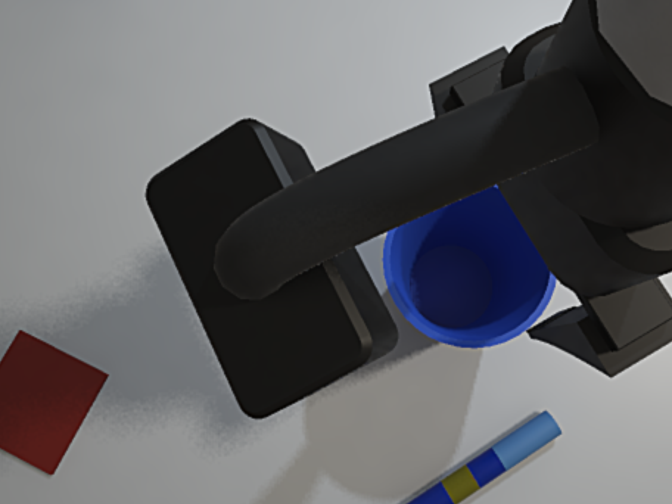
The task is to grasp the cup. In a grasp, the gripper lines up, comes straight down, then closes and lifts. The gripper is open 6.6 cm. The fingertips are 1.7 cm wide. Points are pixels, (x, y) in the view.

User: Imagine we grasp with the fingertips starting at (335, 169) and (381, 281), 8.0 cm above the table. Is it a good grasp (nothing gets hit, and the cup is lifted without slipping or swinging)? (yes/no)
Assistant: no
